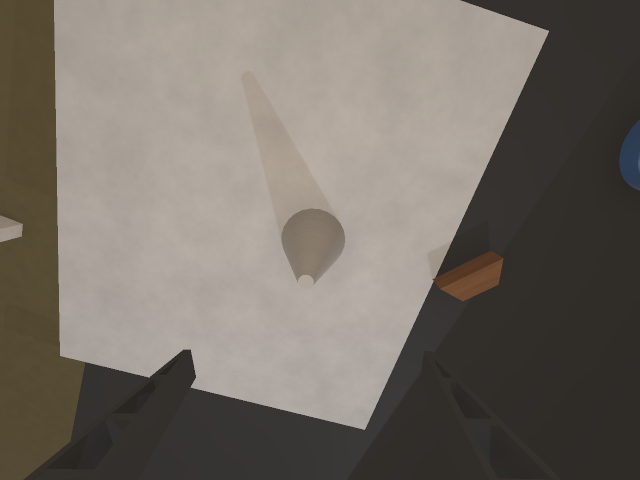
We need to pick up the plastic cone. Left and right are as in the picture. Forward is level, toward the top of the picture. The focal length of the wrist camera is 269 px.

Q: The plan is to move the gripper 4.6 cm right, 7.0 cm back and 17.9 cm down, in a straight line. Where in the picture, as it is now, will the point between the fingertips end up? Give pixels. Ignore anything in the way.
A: (360, 298)

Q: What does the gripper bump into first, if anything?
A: Nothing

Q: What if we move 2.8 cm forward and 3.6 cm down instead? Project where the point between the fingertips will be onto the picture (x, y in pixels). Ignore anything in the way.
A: (310, 270)

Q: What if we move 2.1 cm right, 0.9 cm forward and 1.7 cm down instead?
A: (353, 323)

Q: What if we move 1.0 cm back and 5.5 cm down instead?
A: (313, 312)

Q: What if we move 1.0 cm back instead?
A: (306, 383)
